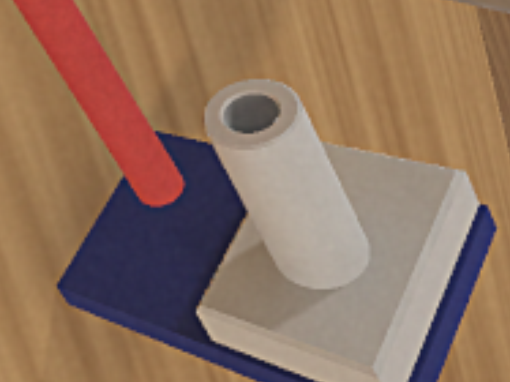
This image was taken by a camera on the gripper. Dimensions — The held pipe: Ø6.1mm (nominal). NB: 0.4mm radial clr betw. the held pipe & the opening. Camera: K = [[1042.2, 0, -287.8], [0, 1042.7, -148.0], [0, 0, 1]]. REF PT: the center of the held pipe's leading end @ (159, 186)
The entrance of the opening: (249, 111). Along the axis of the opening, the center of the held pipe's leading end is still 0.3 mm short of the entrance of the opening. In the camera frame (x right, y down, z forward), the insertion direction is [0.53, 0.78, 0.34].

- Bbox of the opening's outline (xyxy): [222, 92, 278, 131]
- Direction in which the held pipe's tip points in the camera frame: [0.55, 0.77, 0.32]
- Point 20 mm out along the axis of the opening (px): (194, 1)
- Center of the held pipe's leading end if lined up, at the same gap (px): (249, 110)
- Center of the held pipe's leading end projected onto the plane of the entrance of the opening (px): (160, 188)

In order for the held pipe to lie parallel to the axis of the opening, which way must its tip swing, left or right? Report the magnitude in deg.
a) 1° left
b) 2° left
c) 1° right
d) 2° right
b

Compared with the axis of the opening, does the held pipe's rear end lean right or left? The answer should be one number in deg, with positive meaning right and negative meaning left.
-2

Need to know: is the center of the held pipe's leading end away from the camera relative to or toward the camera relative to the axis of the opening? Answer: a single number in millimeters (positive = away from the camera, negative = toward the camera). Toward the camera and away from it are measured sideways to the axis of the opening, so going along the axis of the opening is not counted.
-6.7

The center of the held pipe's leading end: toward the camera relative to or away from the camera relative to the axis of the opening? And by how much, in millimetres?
Toward, 6.7 mm
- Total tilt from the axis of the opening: 2°
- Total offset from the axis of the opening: 16.1 mm
